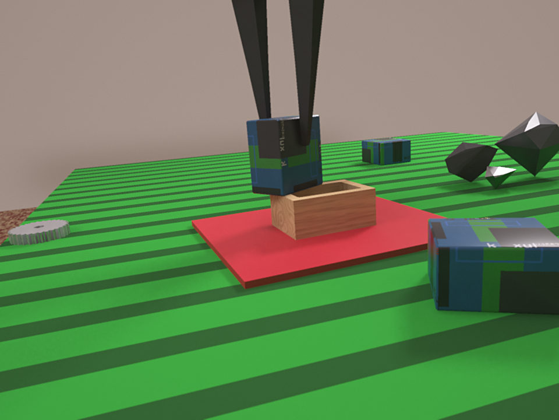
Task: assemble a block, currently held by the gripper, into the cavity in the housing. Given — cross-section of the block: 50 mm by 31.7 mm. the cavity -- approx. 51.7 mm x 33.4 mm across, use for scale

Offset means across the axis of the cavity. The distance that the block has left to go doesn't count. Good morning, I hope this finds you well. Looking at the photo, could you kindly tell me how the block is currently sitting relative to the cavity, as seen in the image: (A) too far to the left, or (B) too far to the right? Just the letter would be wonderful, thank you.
A

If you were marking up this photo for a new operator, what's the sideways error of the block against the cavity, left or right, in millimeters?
Left, 25 mm

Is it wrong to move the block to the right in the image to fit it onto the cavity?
No
